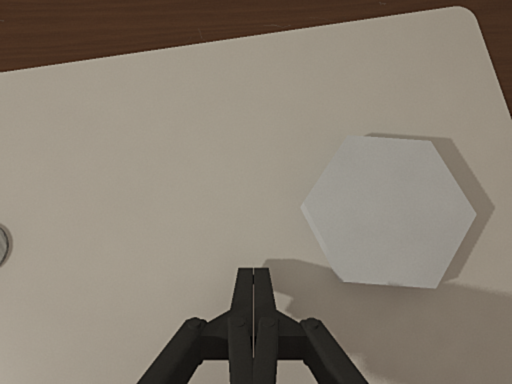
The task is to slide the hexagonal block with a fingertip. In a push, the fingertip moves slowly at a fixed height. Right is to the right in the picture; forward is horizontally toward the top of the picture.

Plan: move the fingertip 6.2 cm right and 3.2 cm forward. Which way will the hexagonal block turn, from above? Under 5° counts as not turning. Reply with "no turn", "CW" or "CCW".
no turn

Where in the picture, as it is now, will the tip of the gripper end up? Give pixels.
(389, 207)

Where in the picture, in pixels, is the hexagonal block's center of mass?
(385, 210)

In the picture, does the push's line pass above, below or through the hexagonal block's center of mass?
Through it

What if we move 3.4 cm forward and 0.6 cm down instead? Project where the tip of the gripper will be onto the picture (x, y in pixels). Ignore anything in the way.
(253, 205)

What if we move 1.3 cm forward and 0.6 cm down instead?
(253, 249)
